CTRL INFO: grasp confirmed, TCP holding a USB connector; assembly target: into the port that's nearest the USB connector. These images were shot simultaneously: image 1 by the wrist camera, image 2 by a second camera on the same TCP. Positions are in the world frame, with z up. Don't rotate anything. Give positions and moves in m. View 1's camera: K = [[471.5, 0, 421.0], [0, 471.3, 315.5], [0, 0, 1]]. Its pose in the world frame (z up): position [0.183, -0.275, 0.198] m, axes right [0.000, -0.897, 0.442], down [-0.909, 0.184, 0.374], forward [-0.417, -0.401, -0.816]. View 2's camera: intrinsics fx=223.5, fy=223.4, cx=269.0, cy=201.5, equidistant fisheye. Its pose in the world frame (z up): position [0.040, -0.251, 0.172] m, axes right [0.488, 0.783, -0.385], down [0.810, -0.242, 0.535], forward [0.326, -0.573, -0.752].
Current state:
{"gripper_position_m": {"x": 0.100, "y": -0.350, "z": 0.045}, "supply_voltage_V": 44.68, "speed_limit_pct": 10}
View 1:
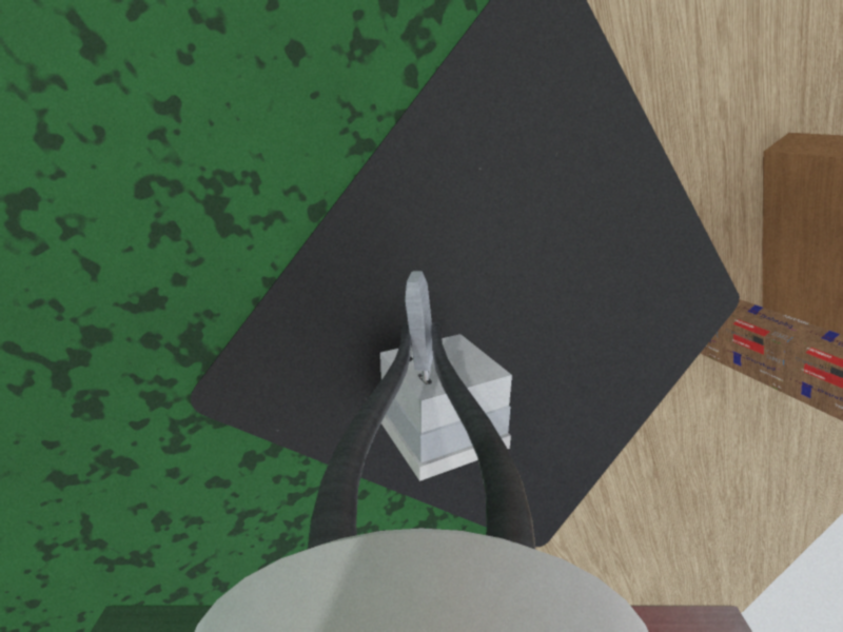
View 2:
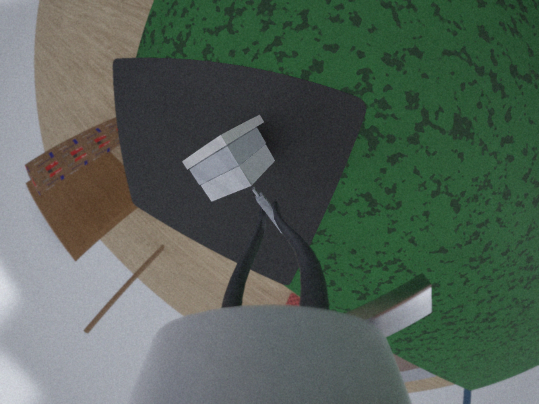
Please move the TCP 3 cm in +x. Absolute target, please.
{"x": 0.130, "y": -0.350, "z": 0.045}
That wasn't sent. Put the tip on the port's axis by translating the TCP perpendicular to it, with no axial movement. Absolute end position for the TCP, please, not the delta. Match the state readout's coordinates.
{"x": 0.100, "y": -0.351, "z": 0.040}
